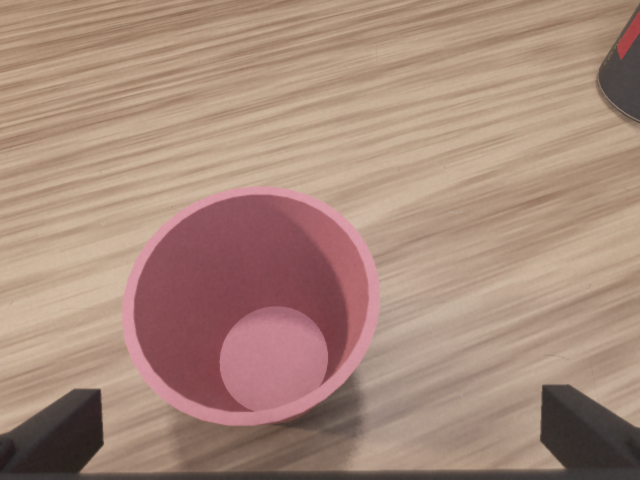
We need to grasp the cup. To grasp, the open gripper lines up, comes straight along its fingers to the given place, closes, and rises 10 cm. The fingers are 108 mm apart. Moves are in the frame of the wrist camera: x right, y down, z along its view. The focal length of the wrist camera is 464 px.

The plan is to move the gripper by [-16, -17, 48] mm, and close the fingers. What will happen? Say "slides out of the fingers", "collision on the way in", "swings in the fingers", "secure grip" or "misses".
secure grip
